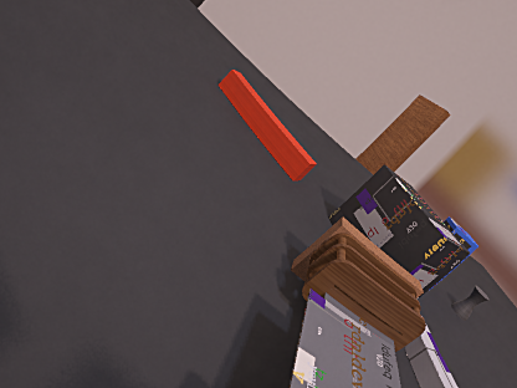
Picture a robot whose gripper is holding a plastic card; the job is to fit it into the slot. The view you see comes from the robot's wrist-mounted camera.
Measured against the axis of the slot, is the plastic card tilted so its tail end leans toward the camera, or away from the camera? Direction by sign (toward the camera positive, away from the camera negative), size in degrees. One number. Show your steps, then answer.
If it were straight, the plastic card would be seen about 39° from end-on
It's seen about 39° from end-on
Its tail end leans 39 - 39 = 0°
Answer: 0

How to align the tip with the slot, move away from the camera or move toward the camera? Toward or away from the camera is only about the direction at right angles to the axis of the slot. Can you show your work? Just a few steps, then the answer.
Tip at [353, 320], slot at [369, 312]
Gap along the axis ≈ 27.2 mm
Pushed straight in, it lands at [353, 290]
Its miss has a component of 22.6 px toward the camera
Scale that way ≈ 1.39 px/mm
Offset = 22.6 / 1.39 = 16.3 mm
Answer: Away

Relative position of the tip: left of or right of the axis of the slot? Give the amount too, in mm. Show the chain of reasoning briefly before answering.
Tip at [353, 320], slot at [369, 312]
Gap along the axis ≈ 27.2 mm
Pushed straight in, it lands at [353, 290]
Its miss has a component of 15.7 px left
Scale that way ≈ 1.83 px/mm
Offset = 15.7 / 1.83 = 8.6 mm
Answer: Left, 8.6 mm

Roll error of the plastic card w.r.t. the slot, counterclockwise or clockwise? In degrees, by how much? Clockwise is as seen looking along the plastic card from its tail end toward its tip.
Counterclockwise, 1 deg

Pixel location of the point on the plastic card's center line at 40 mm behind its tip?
[353, 380]

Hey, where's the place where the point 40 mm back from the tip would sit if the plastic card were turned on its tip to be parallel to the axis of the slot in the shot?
[353, 380]
